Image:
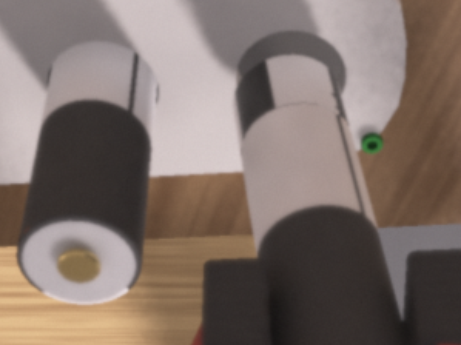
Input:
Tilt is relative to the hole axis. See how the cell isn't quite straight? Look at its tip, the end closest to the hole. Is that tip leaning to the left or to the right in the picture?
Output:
Left
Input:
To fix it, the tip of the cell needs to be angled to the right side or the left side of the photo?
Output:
It needs to be angled to the right side.
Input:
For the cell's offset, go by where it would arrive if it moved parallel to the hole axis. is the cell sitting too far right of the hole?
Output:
no
